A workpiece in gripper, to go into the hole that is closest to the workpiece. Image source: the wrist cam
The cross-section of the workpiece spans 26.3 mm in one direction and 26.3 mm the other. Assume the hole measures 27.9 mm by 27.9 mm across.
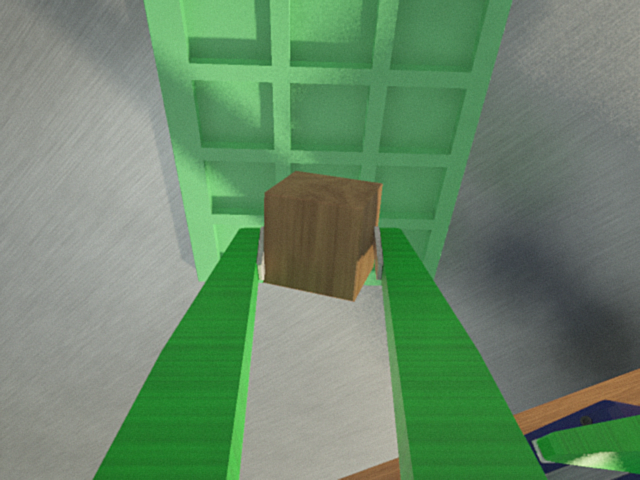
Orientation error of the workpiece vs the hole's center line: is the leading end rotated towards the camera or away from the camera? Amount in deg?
away, 23°
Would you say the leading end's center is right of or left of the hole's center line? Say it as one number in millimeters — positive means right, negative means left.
+1.5
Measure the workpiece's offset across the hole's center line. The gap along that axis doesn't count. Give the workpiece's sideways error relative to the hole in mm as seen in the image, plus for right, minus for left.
+1.5 mm
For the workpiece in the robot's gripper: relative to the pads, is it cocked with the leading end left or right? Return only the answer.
right
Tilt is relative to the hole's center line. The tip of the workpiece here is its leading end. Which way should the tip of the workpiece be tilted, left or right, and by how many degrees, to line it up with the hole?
Left, 17 degrees
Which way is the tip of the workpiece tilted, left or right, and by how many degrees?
Right, 17 degrees
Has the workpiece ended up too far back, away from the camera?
Yes
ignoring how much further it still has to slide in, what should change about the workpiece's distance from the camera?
make it closer
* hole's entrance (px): (328, 119)
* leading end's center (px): (335, 218)
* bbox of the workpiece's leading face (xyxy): [292, 170, 382, 265]
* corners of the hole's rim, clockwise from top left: (289, 82), (370, 85), (363, 152), (290, 150)
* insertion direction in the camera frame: [0.00, -0.70, 0.71]
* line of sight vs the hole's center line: 31°
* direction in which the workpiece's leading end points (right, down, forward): [0.31, -0.36, 0.88]
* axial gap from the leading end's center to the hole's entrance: 49.9 mm
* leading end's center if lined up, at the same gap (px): (330, 209)
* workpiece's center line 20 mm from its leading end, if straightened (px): (336, 267)
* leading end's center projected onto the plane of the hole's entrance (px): (332, 128)
